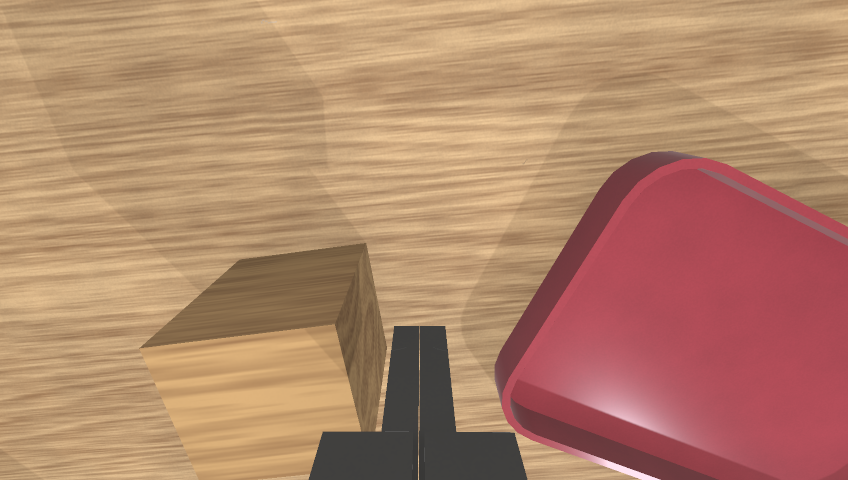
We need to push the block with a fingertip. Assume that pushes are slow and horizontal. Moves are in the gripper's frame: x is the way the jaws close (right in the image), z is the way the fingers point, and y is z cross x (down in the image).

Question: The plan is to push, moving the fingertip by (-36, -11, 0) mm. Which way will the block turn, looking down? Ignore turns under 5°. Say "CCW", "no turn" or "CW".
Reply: CCW

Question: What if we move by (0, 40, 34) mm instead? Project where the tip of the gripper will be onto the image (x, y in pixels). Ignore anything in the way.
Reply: (419, 386)

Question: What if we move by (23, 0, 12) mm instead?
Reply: (489, 334)

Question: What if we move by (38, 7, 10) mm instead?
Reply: (536, 356)

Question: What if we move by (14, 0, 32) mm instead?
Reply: (458, 304)

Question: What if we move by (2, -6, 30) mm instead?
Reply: (424, 292)
